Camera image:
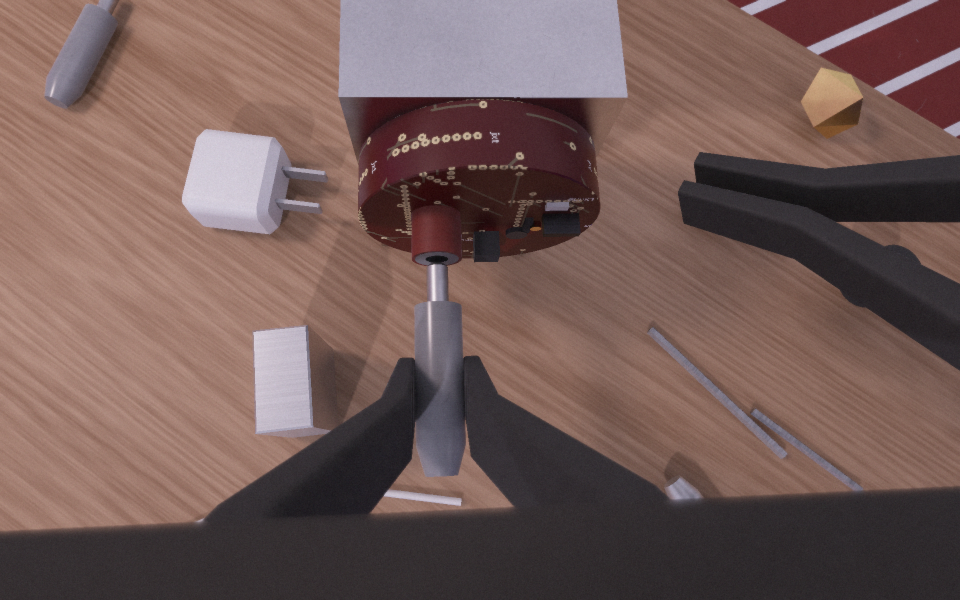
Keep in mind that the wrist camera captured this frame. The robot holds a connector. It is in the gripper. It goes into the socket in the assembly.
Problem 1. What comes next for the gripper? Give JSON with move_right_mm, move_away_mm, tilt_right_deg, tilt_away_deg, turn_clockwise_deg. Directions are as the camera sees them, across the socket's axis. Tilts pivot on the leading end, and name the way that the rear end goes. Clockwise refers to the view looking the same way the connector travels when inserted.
{"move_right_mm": 0.0, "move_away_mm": -0.2, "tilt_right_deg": 0, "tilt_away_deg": 0, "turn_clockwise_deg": 0}

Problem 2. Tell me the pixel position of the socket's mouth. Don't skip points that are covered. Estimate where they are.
(436, 259)

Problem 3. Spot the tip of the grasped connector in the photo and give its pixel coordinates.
(437, 264)

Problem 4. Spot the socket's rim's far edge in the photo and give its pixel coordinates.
(437, 262)

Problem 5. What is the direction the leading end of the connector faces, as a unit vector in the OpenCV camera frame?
[-0.04, -0.97, 0.24]

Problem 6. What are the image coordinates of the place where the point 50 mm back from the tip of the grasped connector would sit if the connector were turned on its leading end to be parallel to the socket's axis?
(441, 468)

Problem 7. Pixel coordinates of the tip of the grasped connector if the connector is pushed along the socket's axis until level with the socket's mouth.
(436, 259)
